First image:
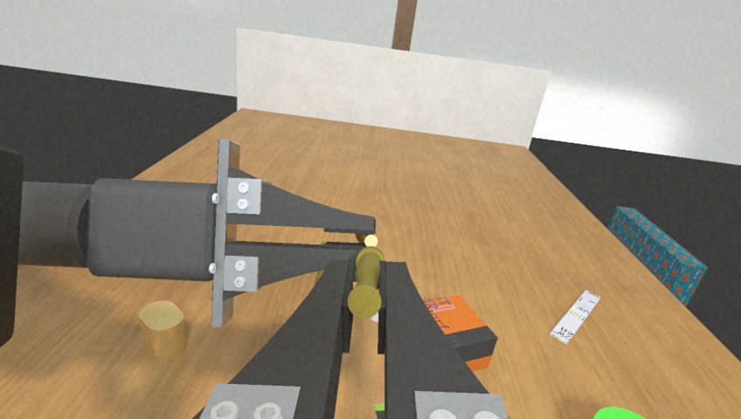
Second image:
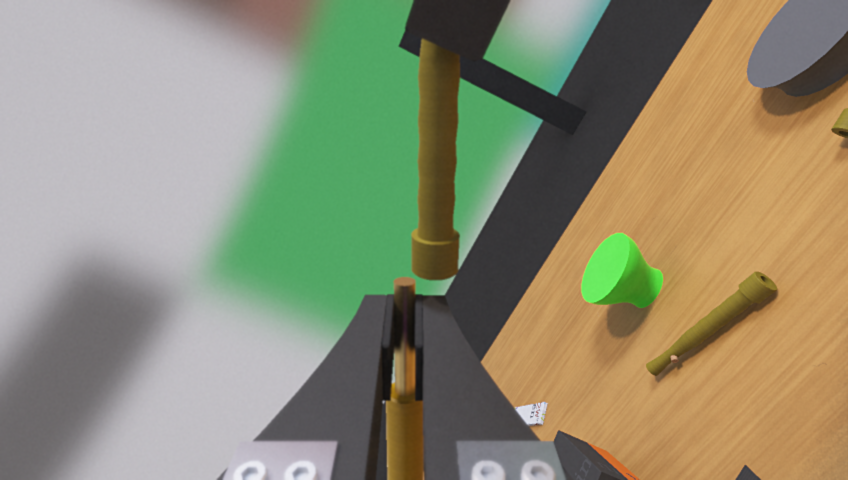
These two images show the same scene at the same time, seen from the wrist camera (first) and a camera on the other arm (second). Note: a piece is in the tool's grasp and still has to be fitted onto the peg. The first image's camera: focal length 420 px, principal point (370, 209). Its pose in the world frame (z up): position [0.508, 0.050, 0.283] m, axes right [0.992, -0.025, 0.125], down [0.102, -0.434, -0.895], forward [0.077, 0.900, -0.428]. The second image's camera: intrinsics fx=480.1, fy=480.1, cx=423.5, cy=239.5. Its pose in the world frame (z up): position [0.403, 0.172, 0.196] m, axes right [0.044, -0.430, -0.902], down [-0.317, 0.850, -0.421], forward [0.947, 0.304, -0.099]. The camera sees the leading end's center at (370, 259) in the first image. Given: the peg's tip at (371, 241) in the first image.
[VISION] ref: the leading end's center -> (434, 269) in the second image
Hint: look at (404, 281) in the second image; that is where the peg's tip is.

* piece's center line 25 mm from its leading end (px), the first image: (369, 267)
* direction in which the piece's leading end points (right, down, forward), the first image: [0.02, -0.01, 1.00]
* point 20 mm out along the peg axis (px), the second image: (404, 211)
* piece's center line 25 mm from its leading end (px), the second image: (436, 182)
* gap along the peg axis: 3.5 mm
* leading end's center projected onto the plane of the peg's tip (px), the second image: (434, 281)
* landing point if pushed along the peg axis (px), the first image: (370, 258)

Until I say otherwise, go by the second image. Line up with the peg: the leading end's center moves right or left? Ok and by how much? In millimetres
8.3 mm left

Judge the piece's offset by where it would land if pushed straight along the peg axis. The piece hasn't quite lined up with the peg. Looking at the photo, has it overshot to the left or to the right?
It has overshot to the right.

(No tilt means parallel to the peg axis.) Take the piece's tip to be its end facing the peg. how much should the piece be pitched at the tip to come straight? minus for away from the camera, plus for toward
+6°

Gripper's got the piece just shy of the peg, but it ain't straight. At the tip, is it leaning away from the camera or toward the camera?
Away
